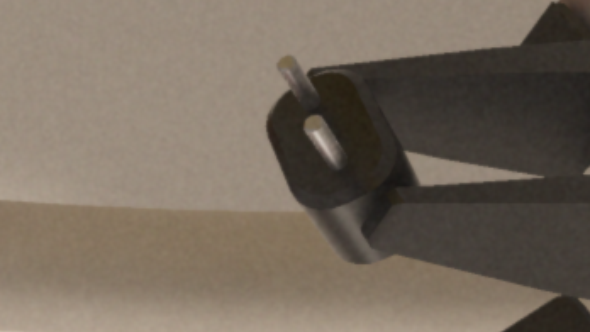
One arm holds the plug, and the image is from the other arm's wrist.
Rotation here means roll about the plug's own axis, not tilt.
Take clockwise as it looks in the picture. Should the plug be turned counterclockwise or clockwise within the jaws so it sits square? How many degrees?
7 deg counterclockwise
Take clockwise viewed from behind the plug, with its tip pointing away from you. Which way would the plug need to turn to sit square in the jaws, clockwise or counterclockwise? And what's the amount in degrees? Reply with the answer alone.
7 deg clockwise
